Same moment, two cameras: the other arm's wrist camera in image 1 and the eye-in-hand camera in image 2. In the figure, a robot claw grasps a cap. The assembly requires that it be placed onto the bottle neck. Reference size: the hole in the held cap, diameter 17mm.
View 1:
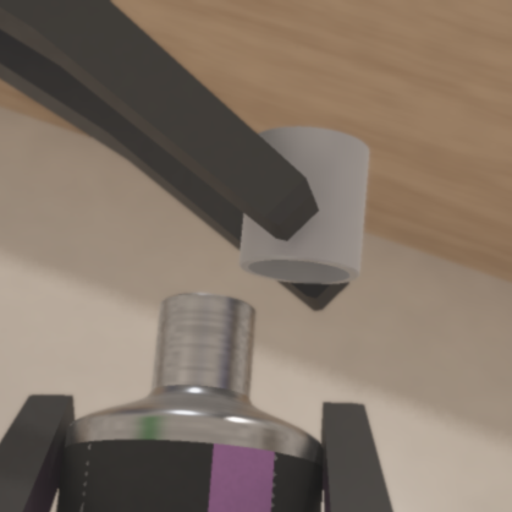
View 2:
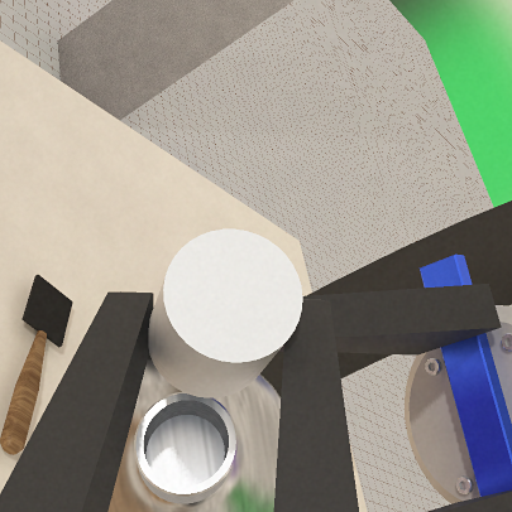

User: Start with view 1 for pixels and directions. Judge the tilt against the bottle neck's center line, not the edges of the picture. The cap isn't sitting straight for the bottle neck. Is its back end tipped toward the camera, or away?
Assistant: Toward

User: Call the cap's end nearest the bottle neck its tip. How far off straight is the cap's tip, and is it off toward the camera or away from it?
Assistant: 8°, away from the camera

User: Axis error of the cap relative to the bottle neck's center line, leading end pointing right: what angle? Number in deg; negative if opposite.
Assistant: -1

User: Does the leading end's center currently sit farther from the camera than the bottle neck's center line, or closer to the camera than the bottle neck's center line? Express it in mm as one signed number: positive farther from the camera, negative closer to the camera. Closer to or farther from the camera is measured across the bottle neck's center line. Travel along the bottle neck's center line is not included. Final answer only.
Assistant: -7
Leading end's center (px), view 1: (298, 271)
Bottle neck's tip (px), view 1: (208, 307)
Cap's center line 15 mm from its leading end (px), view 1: (306, 185)
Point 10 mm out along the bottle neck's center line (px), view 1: (213, 253)
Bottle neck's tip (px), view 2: (186, 442)
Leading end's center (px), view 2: (209, 336)
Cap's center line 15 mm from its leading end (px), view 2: (226, 308)
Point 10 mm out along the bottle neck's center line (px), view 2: (187, 433)
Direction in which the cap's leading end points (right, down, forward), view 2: [-0.28, 0.41, 0.86]
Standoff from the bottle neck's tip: 5 mm
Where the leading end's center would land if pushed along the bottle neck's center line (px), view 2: (208, 344)
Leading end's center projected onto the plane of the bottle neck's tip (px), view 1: (297, 301)

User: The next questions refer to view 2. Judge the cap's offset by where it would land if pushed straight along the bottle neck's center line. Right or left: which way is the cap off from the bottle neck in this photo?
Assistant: It's off to the right.

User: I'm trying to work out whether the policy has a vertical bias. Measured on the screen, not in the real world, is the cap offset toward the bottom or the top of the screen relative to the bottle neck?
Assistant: Top

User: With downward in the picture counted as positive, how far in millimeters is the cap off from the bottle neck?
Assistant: -16 mm
